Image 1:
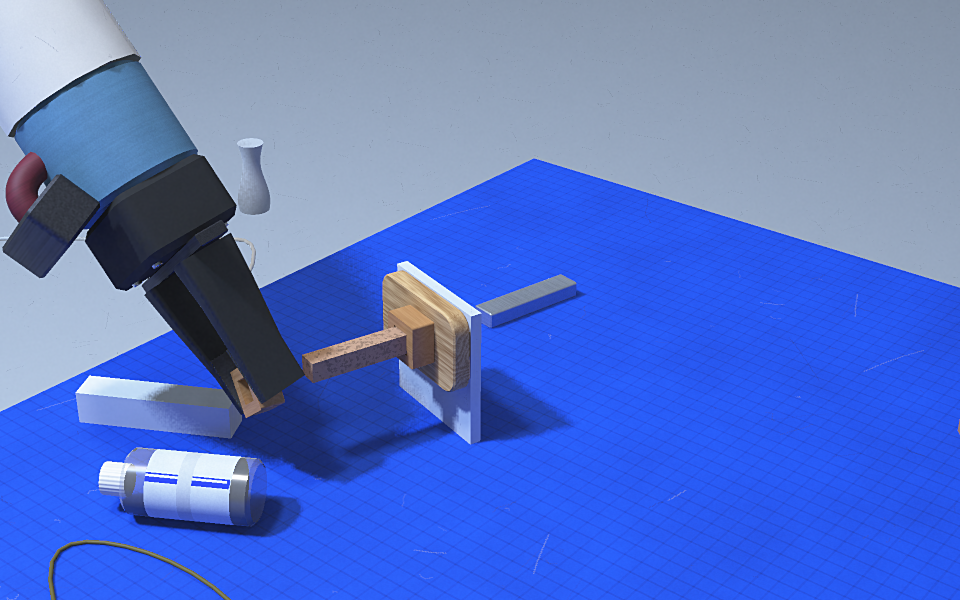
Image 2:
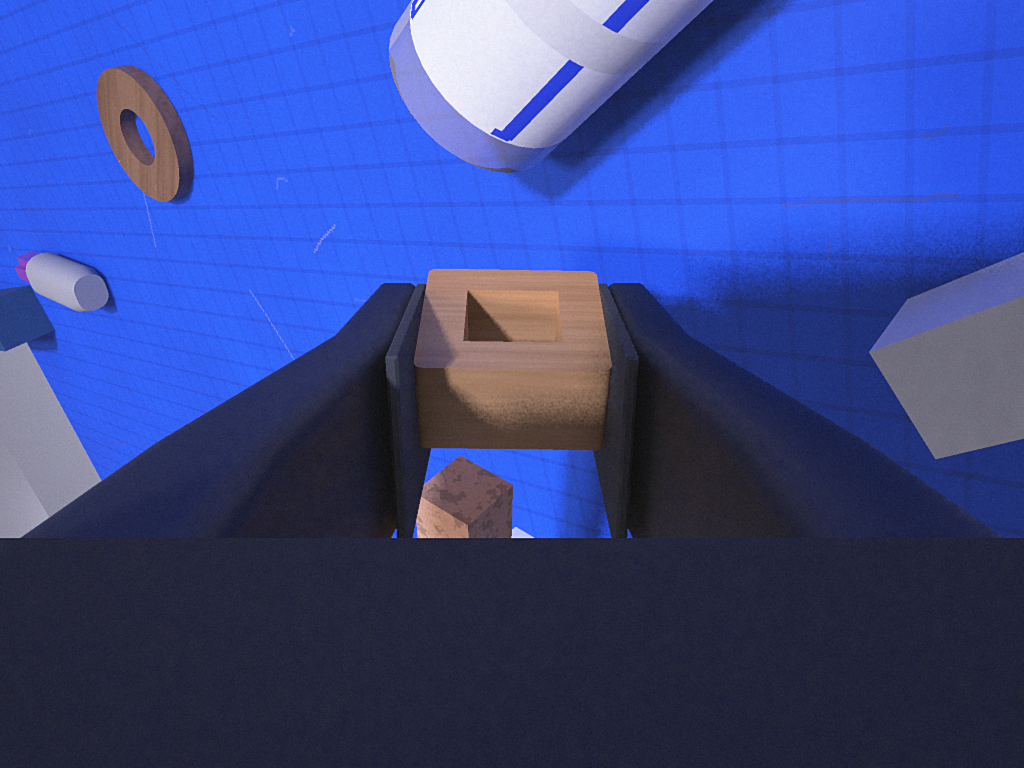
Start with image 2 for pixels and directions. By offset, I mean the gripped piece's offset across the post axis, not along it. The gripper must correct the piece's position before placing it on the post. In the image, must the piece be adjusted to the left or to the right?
To the left
